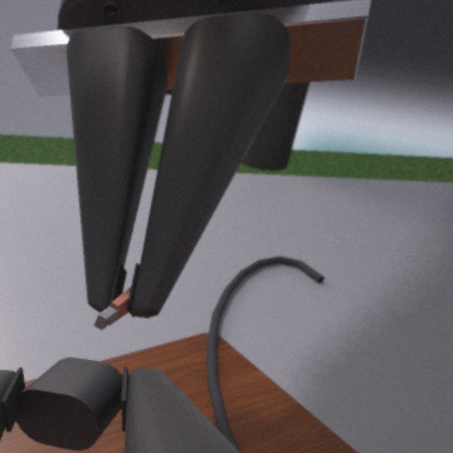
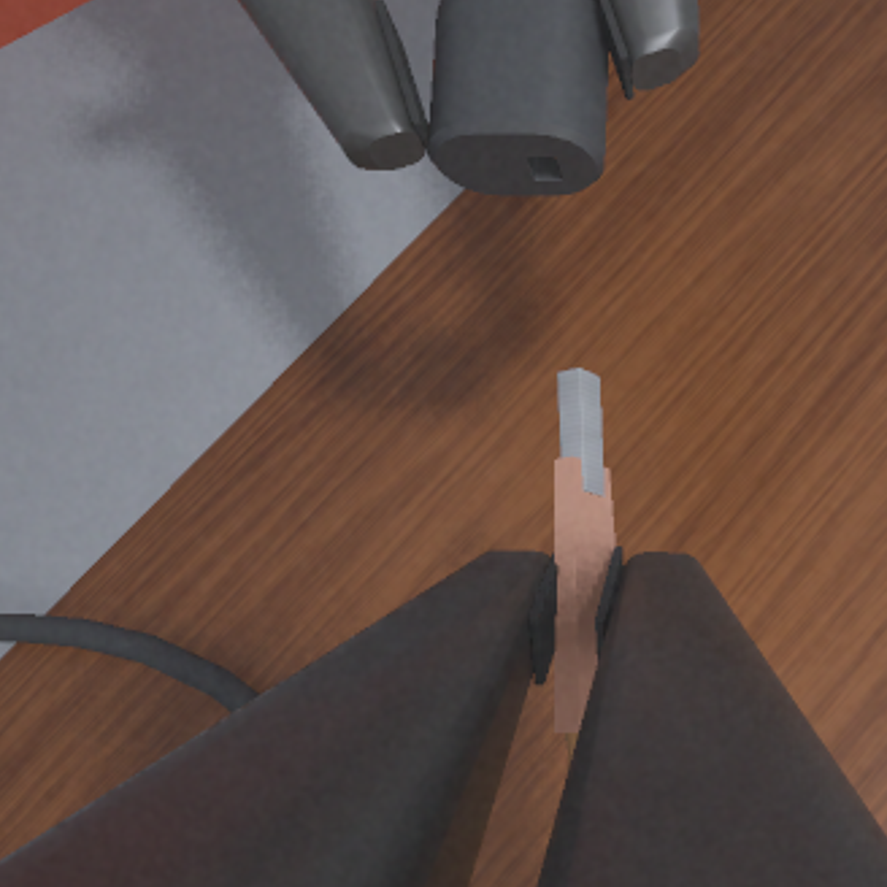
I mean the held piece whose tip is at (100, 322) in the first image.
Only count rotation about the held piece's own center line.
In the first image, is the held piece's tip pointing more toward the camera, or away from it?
Toward
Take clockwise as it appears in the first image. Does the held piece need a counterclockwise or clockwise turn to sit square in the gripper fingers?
Counterclockwise
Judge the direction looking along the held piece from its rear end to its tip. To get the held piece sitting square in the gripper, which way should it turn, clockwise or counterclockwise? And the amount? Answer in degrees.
Clockwise, 24.5 deg
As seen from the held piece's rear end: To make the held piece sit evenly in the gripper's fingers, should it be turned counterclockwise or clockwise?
Clockwise
